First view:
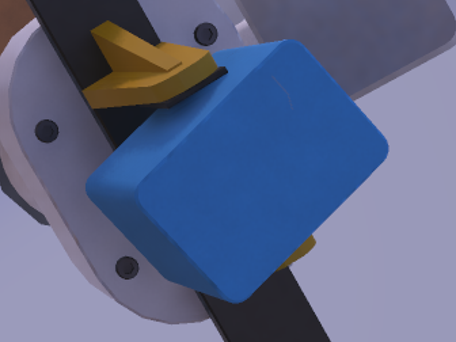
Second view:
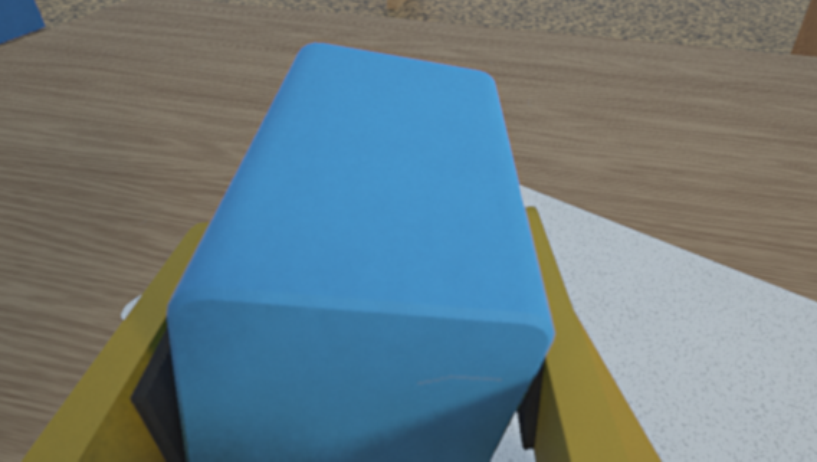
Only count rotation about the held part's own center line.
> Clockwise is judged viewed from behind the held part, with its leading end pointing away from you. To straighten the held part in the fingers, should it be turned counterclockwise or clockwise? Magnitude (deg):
Counterclockwise, 13°

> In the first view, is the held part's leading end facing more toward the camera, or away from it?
Toward
